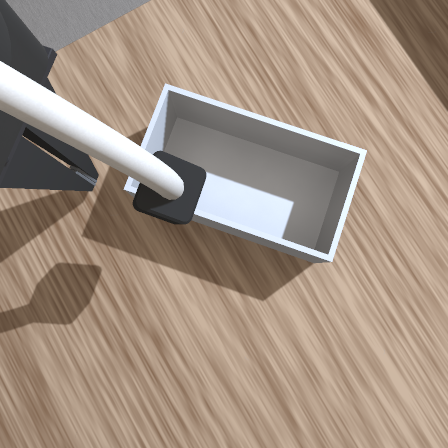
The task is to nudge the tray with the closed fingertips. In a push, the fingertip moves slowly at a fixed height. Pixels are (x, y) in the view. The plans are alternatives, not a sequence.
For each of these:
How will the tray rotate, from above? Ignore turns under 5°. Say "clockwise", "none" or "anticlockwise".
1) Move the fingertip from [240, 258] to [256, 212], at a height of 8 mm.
anticlockwise
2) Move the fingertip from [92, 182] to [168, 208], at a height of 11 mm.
anticlockwise
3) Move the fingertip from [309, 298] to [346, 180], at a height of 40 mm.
anticlockwise
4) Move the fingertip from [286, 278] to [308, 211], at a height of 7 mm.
anticlockwise
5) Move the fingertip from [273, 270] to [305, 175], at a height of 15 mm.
anticlockwise
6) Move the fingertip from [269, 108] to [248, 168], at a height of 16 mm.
none
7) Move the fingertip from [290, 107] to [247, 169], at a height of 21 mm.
none
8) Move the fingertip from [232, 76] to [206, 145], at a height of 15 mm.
anticlockwise
